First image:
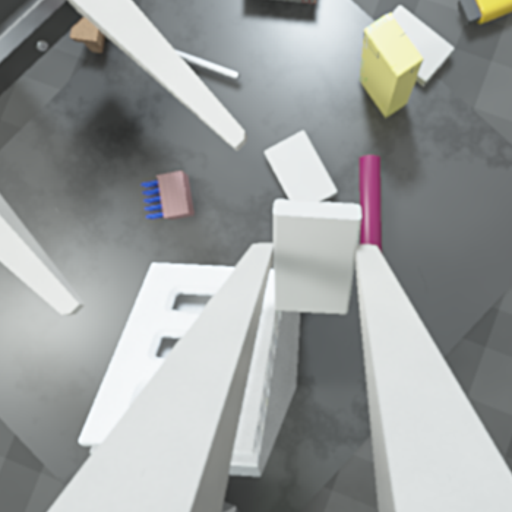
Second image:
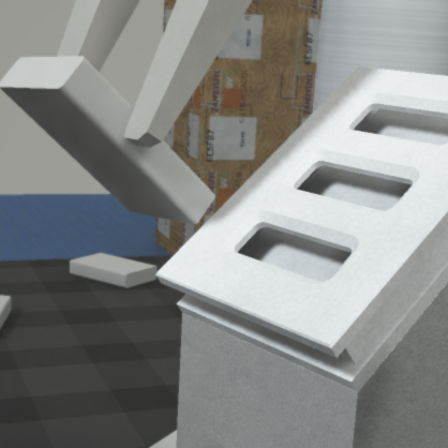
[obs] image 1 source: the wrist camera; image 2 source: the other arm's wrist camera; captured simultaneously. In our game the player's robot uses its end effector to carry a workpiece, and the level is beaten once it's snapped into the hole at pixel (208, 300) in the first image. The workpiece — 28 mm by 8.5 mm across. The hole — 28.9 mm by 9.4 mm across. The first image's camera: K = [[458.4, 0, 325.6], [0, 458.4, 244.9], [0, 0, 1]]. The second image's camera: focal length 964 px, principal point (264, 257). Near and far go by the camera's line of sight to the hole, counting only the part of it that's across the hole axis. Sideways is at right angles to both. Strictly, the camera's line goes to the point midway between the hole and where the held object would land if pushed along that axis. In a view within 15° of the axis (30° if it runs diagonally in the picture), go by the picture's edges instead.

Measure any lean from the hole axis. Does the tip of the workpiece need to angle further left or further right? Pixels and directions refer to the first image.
Further right
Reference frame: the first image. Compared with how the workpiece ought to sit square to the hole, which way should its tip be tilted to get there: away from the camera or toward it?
Away from the camera
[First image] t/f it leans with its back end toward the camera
false
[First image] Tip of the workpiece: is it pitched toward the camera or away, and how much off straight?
Toward, 8°
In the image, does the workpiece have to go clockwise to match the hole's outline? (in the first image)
Yes.
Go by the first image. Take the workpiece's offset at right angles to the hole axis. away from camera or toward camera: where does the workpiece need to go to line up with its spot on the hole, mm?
away from camera, 11.4 mm
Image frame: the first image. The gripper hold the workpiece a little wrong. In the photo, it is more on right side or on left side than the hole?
Right side
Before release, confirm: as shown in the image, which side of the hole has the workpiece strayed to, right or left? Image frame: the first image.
Right
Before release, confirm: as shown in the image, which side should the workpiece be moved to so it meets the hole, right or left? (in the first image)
Left
